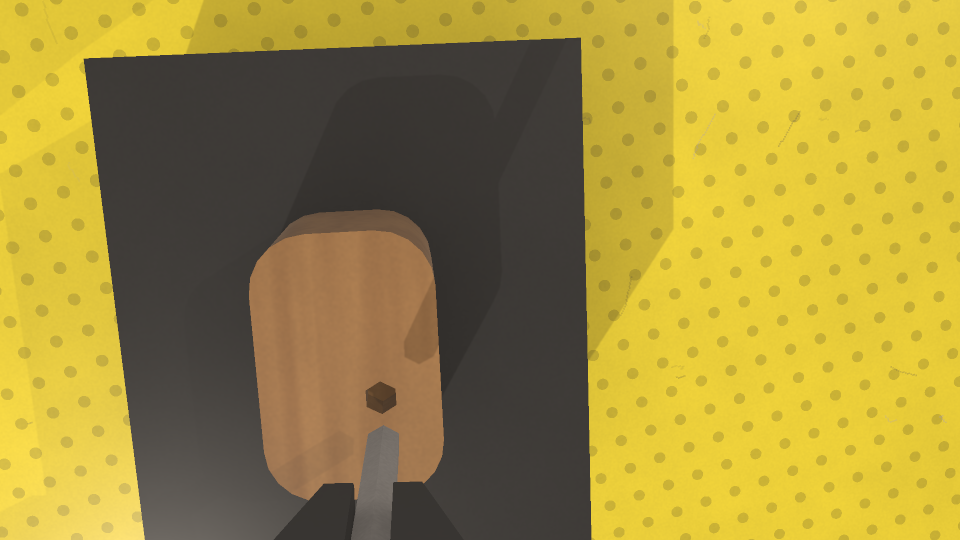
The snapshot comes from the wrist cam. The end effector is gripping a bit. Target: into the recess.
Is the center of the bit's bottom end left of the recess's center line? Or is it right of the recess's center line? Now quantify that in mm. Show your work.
Tip at (383, 441), recess at (381, 397)
Gap along the axis ≈ 11.4 mm
Pushed straight in, it lands at (385, 414)
Its miss has a component of 5.6 px right
Scale that way ≈ 6.33 px/mm
Offset = 5.6 / 6.33 = 0.9 mm
So: right, 0.9 mm
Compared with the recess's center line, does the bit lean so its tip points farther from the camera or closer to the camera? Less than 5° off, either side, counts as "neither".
neither
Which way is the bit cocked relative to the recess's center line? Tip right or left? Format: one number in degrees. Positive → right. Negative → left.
1
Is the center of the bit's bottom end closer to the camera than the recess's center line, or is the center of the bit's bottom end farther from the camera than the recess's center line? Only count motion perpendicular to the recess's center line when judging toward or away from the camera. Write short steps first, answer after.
Tip at (383, 441), recess at (381, 397)
Gap along the axis ≈ 11.4 mm
Pushed straight in, it lands at (385, 414)
Its miss has a component of 16.4 px farther from the camera
Scale that way ≈ 6.01 px/mm
Offset = 16.4 / 6.01 = 2.7 mm
So: farther
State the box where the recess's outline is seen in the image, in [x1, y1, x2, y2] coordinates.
[365, 382, 396, 413]
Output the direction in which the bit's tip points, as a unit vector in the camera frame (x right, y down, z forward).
[-0.07, -0.15, 0.99]
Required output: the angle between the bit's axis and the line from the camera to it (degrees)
19°
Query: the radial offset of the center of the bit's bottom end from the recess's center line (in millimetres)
2.9 mm
